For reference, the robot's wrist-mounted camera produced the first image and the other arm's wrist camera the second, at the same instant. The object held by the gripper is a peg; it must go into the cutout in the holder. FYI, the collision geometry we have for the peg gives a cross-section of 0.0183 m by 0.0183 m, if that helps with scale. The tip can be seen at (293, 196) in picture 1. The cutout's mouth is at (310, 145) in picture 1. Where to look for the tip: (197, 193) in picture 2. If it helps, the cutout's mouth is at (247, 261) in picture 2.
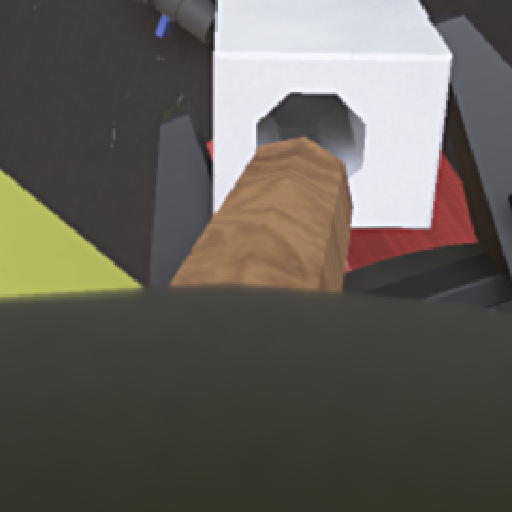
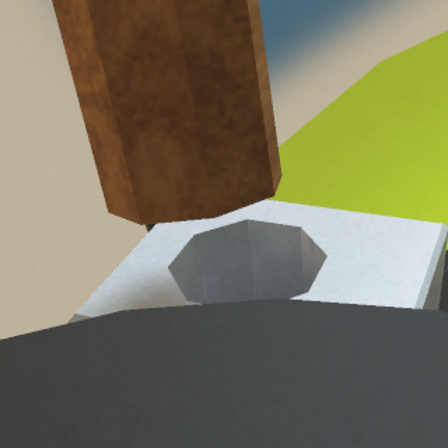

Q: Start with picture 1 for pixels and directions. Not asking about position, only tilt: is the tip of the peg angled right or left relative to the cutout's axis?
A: right

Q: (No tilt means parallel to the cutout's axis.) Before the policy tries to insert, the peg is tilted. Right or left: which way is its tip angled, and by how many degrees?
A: Right, 6 degrees

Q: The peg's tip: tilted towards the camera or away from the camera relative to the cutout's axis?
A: away

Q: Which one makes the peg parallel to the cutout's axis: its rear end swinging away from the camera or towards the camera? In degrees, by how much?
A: away, 12°

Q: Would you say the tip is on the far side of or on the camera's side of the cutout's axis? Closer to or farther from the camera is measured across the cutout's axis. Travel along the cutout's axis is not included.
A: far side

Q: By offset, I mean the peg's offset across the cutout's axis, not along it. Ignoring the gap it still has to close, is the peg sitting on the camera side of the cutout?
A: No
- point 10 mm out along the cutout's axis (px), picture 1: (314, 168)
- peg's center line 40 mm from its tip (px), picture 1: (265, 269)
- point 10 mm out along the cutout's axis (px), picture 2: (239, 190)
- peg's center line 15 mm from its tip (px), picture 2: (168, 48)
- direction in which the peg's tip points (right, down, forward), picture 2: [0.13, 0.87, 0.47]
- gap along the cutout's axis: 11.5 mm
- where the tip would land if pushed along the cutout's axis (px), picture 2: (210, 277)
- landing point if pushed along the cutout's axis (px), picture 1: (290, 168)
